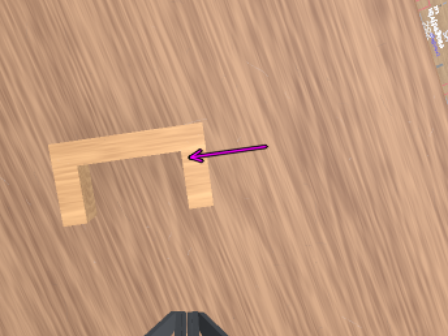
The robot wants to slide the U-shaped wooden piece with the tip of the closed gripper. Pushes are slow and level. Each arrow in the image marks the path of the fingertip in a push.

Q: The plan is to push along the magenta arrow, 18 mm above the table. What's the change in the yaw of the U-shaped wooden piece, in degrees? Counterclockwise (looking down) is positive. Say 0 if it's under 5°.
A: 0
